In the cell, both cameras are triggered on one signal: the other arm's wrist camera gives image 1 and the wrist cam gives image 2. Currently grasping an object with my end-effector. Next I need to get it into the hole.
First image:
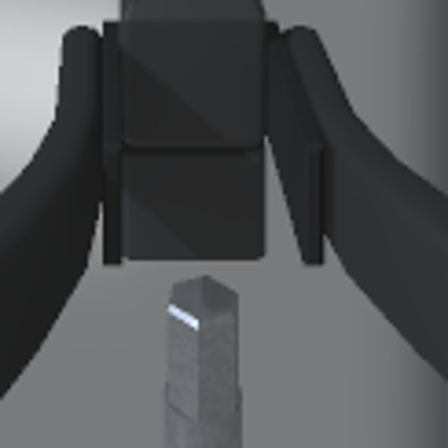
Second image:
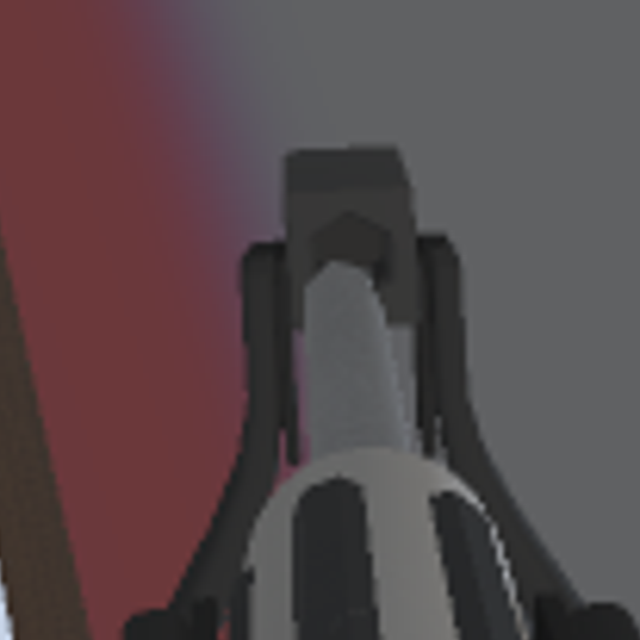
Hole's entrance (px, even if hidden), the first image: (187, 212)
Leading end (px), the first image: (203, 297)
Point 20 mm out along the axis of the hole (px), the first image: (187, 397)
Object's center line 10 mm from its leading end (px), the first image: (203, 391)
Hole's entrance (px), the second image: (351, 258)
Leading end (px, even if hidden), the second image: (341, 296)
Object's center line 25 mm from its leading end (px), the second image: (349, 366)
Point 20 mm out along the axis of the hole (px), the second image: (359, 306)
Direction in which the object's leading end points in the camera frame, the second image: [0.04, -0.03, 1.00]
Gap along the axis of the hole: 8 mm
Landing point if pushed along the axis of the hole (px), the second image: (339, 278)
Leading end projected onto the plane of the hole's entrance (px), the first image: (203, 224)
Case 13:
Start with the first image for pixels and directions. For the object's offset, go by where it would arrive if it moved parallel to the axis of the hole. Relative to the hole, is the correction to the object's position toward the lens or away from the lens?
Away from the lens
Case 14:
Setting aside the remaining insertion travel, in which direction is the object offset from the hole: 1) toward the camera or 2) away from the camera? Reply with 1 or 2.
1
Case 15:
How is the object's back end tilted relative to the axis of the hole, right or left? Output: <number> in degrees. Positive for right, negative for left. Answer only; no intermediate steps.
0
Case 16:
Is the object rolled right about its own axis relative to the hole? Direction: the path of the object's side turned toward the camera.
No
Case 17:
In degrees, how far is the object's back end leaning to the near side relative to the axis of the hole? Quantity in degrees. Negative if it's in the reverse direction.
0
